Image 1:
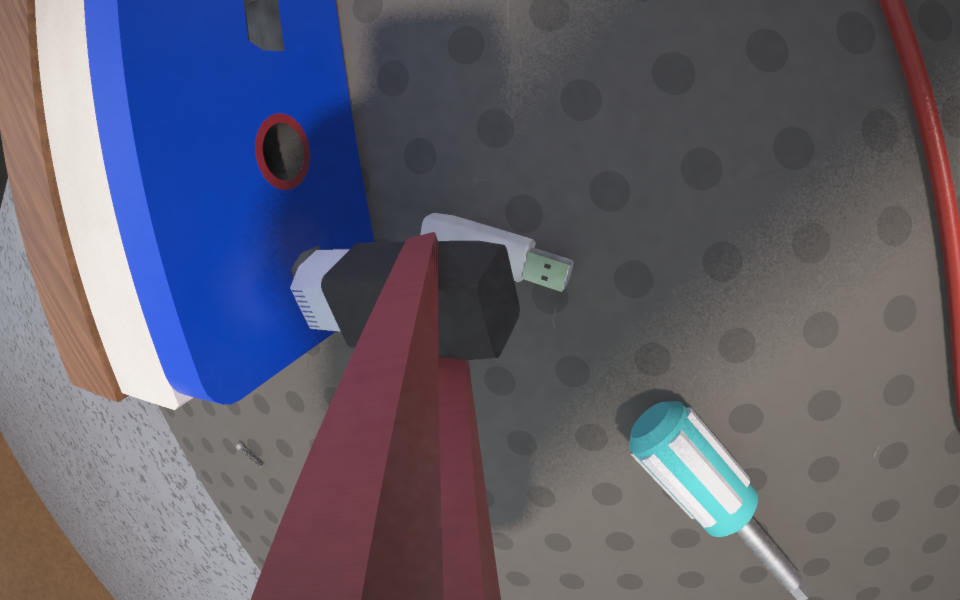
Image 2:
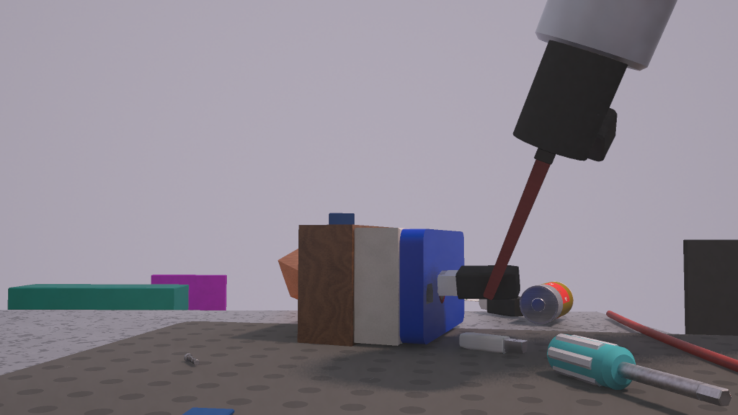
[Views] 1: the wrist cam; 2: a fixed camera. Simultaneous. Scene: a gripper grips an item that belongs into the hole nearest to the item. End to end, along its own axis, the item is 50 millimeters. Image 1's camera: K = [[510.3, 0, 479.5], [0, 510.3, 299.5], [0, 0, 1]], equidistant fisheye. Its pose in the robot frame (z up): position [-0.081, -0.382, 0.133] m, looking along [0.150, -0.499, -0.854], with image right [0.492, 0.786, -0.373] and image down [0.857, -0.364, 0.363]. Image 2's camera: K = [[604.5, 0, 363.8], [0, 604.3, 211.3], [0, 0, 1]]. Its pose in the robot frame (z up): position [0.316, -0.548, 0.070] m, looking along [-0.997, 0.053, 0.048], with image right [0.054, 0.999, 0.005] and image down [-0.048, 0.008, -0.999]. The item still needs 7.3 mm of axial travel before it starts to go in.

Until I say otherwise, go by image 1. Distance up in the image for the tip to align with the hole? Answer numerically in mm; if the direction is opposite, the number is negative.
3

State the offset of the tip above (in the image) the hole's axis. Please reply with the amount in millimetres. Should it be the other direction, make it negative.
-3

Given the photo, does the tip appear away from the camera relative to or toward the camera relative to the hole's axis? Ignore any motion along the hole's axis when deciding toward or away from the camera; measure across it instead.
Toward

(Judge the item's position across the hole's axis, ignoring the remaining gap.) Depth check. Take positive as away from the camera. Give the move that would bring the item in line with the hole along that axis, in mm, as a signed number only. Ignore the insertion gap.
+7

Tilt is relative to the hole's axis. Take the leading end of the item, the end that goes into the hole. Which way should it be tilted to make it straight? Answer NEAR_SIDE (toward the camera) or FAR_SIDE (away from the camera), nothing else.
NEAR_SIDE

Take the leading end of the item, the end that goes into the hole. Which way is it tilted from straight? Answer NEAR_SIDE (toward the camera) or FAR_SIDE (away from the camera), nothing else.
FAR_SIDE

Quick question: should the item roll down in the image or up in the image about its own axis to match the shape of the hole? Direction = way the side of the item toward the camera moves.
Up

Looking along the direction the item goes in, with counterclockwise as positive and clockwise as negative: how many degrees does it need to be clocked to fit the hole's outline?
-15°
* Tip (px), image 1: [314, 293]
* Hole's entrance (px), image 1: [311, 283]
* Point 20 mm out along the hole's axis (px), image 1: [371, 283]
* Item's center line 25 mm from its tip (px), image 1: [395, 296]
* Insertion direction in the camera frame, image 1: [-0.92, -0.01, 0.40]
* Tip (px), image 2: [440, 282]
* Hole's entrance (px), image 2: [429, 293]
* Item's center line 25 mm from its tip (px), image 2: [477, 282]
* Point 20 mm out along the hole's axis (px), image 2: [459, 294]
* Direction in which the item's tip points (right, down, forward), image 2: [-0.93, 0.05, 0.36]
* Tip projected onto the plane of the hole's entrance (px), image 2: [429, 282]
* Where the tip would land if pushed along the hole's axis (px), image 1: [293, 293]

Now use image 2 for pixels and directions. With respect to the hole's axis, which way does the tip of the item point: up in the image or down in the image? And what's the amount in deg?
Down, 2°

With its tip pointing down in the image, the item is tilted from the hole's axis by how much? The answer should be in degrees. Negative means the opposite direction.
2
